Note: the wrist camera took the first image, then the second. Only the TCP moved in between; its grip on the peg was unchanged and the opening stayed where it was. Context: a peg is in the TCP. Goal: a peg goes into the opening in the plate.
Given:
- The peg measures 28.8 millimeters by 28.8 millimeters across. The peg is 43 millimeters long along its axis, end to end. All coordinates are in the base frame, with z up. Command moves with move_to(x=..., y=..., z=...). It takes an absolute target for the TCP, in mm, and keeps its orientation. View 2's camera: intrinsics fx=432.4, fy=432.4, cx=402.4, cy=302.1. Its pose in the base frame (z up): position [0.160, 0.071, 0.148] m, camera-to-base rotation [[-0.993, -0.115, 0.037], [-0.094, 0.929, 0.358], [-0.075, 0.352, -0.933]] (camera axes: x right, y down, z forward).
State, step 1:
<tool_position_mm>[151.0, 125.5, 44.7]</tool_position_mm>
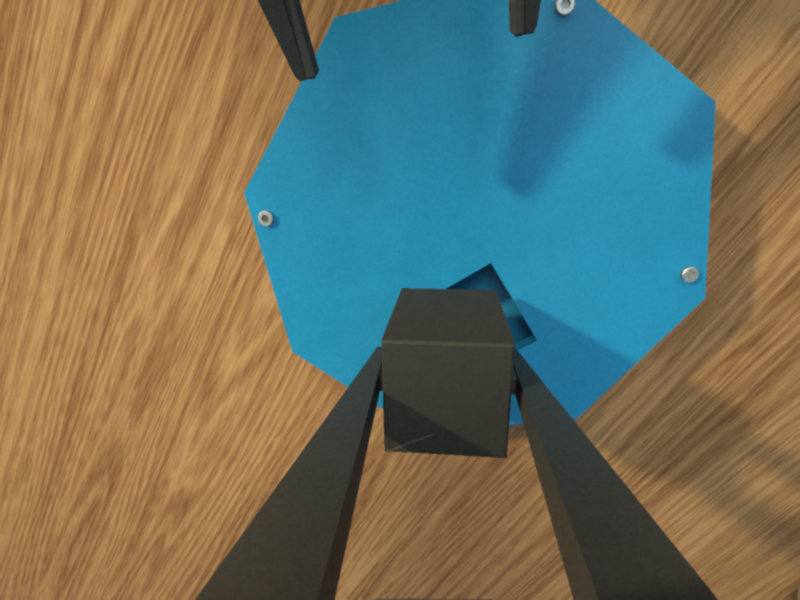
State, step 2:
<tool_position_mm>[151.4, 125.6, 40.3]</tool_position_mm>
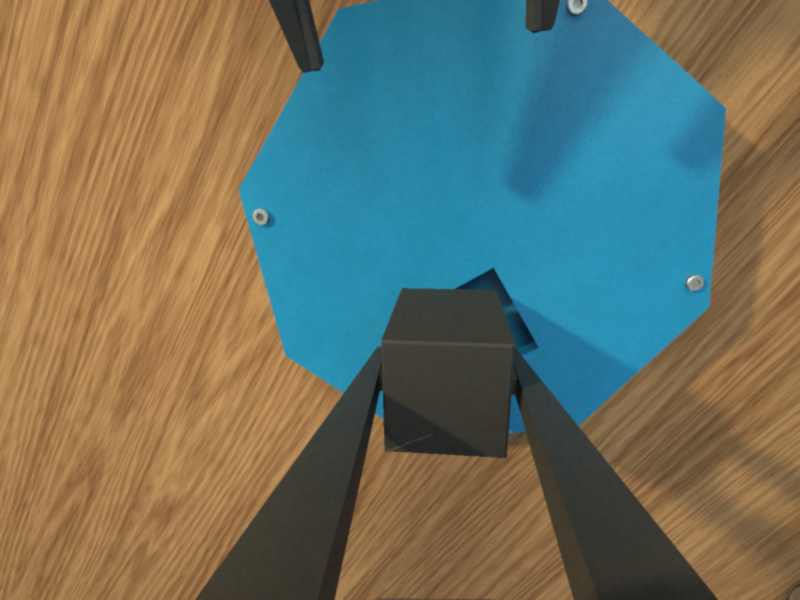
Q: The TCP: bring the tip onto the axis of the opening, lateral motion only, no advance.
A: move_to(x=143.1, y=125.4, z=40.3)

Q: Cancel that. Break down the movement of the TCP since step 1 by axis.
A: [0.4, 0.1, -4.4]

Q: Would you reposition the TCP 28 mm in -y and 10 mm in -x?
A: move_to(x=141.4, y=97.6, z=40.3)
